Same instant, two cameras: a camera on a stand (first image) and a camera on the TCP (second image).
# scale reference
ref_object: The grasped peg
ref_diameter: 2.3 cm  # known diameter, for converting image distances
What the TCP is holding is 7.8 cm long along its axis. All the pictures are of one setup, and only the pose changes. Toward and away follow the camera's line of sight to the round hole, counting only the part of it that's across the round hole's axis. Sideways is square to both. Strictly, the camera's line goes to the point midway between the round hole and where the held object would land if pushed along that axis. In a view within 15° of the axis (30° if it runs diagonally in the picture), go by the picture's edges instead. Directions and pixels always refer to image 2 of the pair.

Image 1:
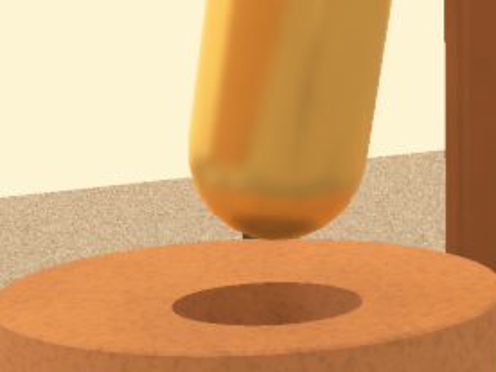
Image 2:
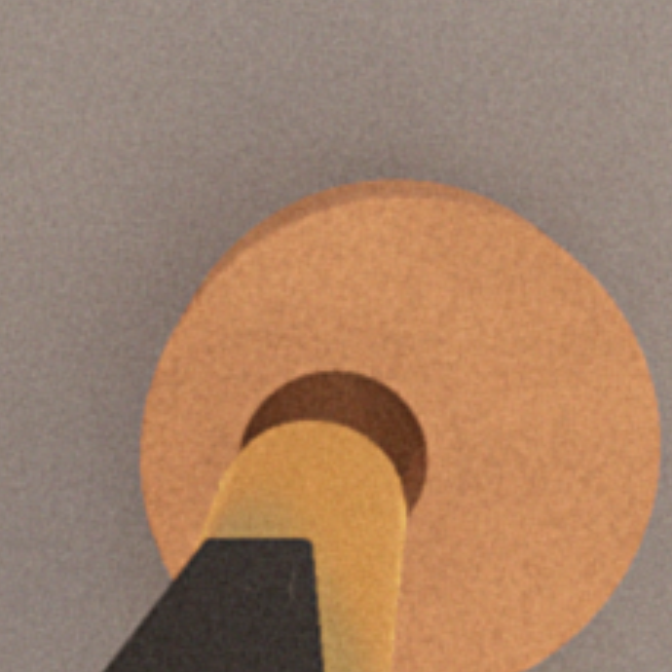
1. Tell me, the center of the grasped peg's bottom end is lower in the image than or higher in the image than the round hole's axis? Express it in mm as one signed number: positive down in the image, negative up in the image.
-0.4
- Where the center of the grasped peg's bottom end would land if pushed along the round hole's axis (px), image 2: (319, 460)
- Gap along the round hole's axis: 9.4 mm

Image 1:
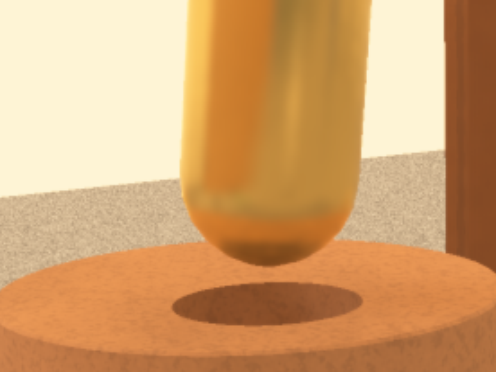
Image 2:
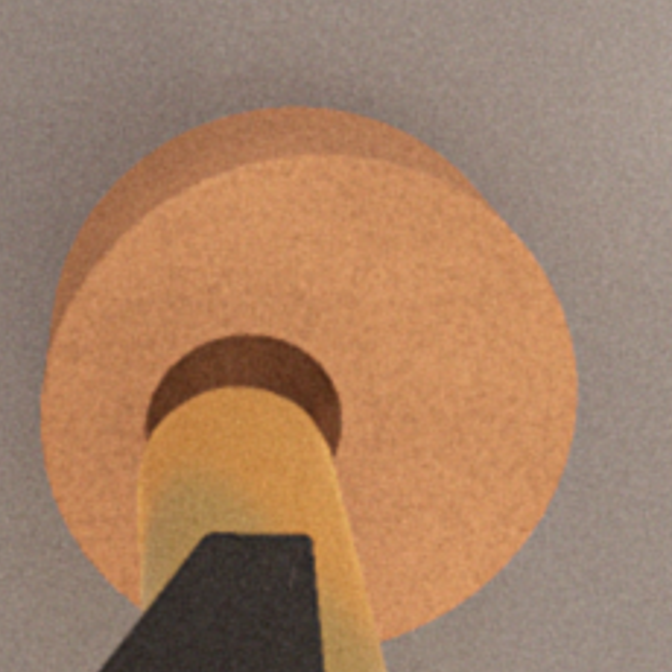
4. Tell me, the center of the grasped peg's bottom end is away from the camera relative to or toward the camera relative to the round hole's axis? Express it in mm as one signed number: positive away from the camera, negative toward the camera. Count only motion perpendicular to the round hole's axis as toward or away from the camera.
-0.9
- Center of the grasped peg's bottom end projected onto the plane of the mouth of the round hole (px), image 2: (228, 422)
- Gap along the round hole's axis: 5.8 mm

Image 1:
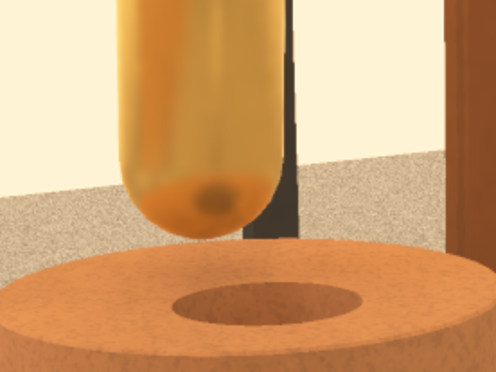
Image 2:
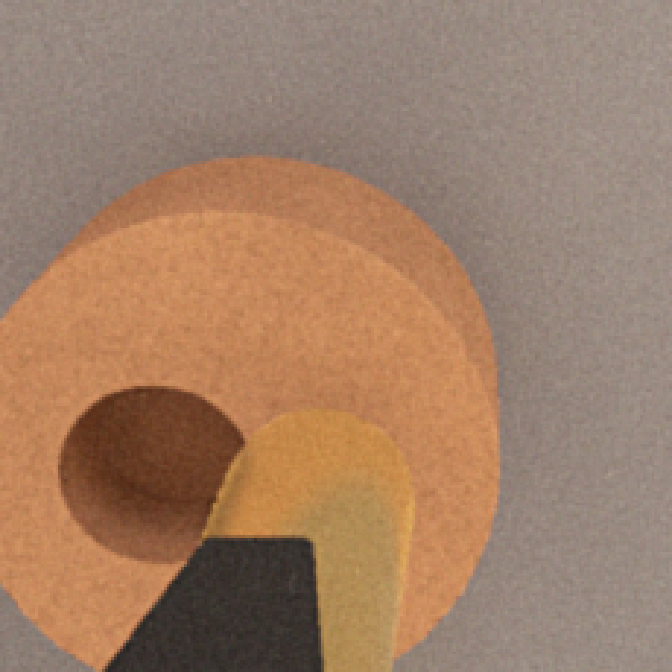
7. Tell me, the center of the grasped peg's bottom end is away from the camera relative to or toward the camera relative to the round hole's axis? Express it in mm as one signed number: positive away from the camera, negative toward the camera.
-11.3
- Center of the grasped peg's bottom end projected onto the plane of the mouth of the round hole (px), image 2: (333, 448)
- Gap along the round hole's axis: 5.1 mm

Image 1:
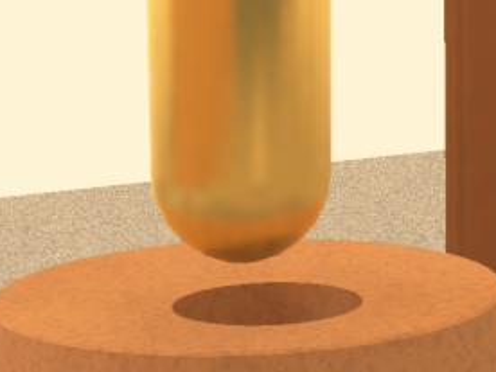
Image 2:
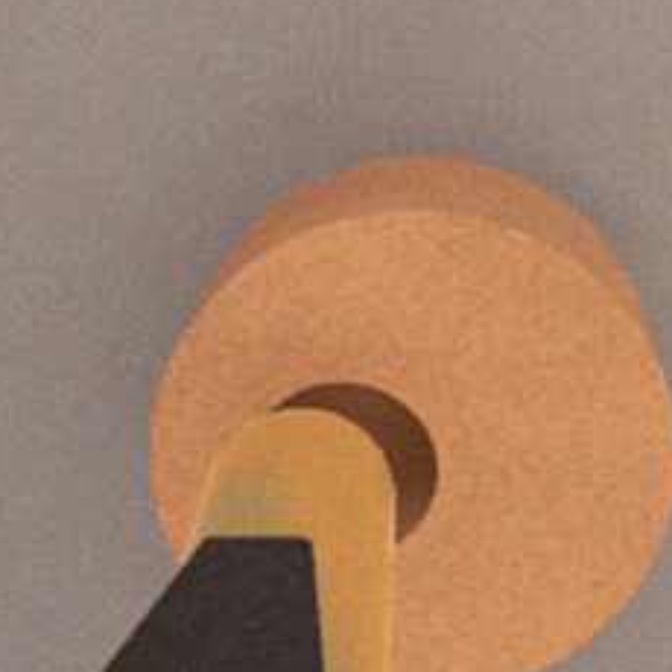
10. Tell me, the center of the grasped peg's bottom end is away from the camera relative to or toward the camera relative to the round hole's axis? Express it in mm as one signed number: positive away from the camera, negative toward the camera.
-3.0
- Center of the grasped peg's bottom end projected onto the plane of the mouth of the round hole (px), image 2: (312, 443)
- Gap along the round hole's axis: 6.8 mm

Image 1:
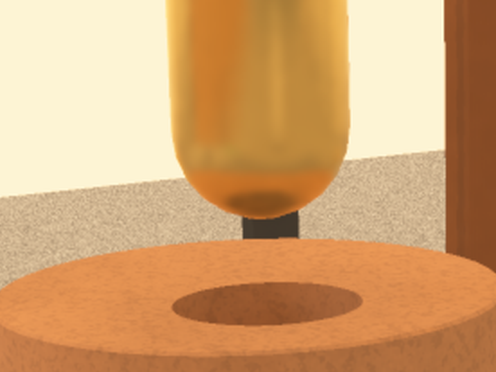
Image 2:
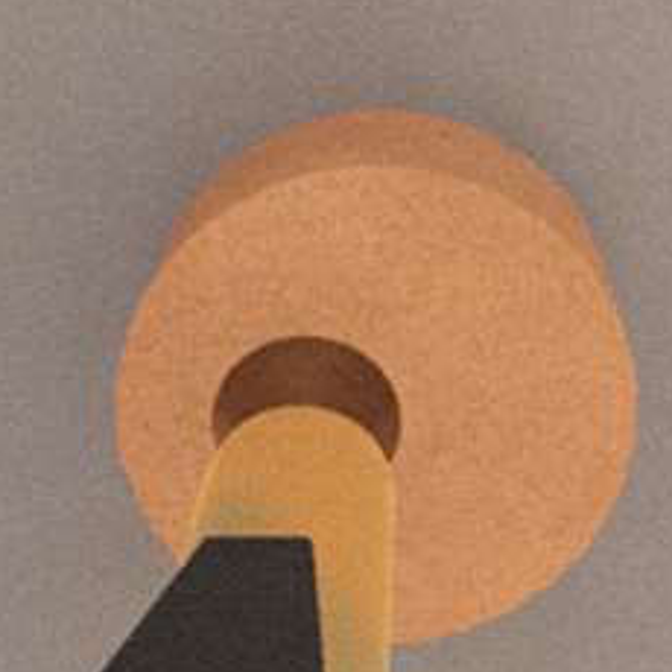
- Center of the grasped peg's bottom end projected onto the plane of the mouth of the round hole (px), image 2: (311, 423)
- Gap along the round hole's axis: 11.5 mm

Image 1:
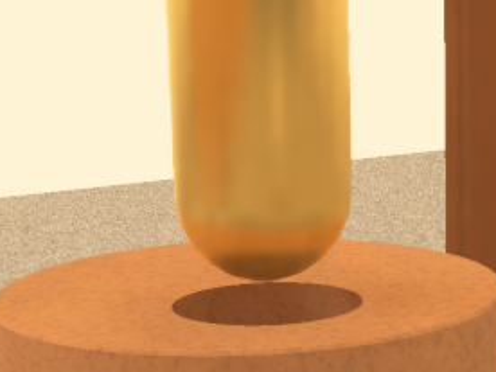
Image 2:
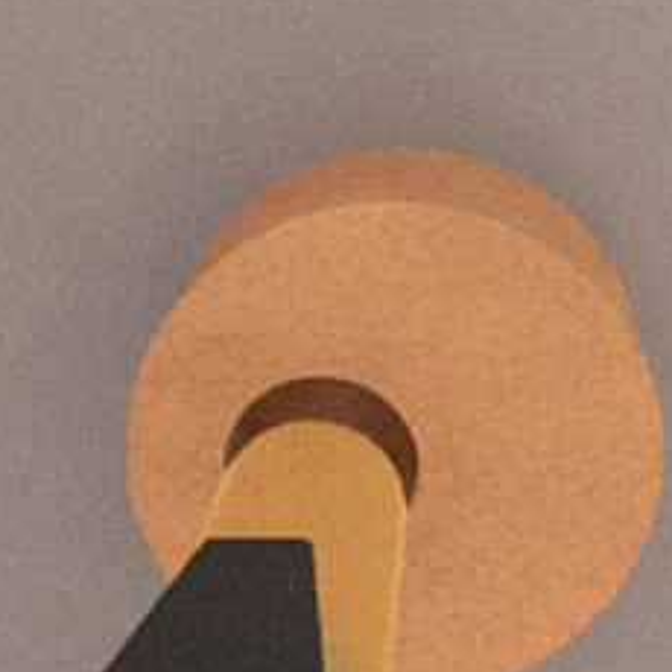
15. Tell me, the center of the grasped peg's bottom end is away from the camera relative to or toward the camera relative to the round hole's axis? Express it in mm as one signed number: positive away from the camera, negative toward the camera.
0.0
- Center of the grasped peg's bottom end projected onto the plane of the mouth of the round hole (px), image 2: (322, 467)
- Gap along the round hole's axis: 3.4 mm
